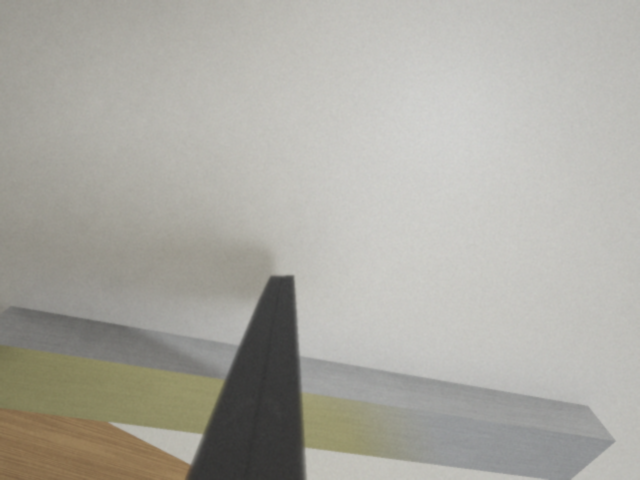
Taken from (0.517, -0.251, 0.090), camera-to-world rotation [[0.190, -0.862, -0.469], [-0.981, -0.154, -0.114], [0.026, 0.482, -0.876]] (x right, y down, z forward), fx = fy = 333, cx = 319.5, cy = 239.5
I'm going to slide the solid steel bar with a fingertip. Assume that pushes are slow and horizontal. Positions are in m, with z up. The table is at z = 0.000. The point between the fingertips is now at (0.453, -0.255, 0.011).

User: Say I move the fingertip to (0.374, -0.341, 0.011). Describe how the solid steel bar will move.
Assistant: It slides, and turns clockwise by about 20° (seen from above).

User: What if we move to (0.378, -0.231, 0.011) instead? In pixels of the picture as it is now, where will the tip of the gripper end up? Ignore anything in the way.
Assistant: (196, 438)
